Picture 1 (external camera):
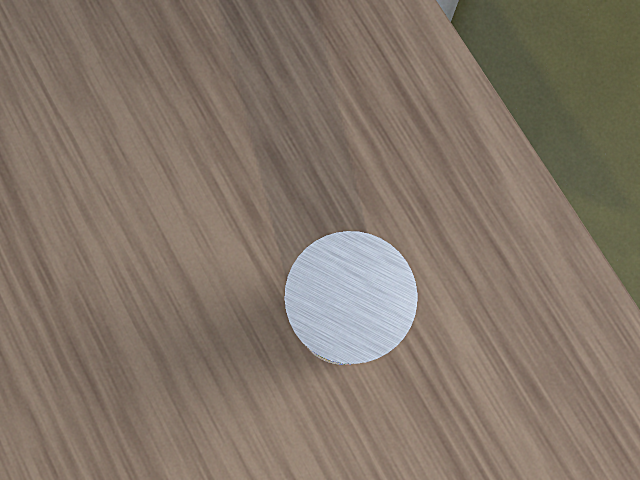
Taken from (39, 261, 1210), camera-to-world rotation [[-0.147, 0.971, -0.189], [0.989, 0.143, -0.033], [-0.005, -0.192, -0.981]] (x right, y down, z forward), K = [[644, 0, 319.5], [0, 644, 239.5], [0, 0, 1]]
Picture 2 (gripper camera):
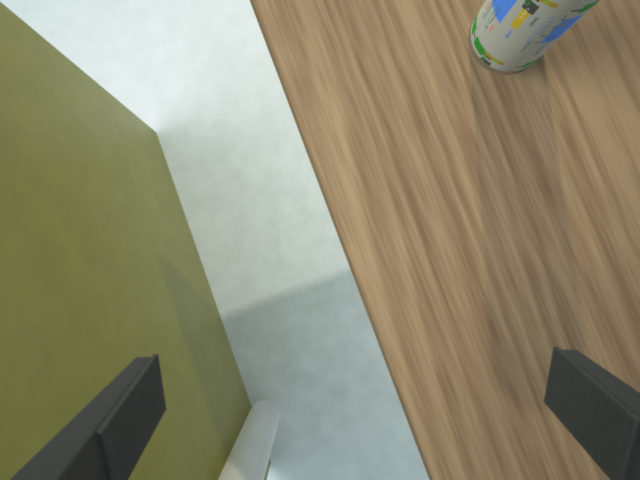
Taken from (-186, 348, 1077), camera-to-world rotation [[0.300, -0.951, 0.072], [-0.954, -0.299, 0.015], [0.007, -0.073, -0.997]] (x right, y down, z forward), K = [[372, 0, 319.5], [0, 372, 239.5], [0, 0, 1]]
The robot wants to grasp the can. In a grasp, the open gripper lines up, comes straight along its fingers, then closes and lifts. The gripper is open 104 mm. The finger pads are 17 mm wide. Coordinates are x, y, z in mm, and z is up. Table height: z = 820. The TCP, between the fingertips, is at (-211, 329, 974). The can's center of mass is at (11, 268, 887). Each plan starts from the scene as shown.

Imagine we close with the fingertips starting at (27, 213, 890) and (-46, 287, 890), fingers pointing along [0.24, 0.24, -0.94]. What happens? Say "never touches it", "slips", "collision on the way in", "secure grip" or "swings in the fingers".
slips

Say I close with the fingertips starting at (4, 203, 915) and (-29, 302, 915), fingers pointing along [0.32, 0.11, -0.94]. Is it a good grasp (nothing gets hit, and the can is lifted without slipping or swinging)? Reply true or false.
false

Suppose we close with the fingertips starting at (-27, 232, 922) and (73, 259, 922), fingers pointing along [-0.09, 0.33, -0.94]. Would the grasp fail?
Yes

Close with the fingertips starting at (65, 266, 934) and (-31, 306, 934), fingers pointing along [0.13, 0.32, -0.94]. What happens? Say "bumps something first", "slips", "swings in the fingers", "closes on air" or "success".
success

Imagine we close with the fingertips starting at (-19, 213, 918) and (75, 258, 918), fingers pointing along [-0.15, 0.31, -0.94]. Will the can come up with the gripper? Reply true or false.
false

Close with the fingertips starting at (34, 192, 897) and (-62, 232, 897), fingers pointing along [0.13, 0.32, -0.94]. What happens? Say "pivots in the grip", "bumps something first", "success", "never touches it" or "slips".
never touches it

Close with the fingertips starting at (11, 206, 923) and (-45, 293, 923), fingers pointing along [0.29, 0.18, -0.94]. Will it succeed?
No.
